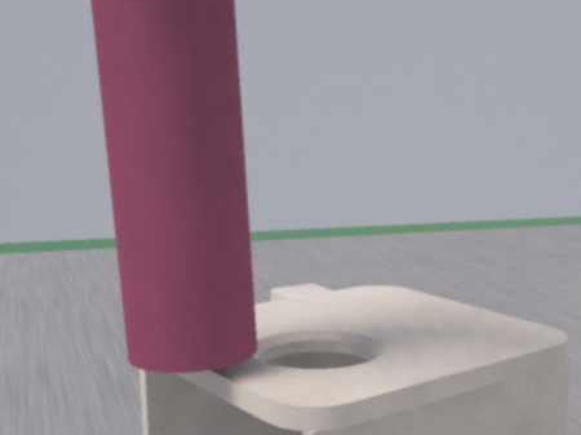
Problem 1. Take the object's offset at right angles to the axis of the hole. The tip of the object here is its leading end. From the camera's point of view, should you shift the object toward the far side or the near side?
The far side

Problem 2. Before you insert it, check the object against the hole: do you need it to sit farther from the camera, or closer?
Farther

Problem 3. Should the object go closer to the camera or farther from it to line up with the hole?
Farther

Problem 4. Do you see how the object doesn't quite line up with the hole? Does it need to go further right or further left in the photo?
It needs to go further right.

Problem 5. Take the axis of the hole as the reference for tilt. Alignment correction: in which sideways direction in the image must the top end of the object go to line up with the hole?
Right
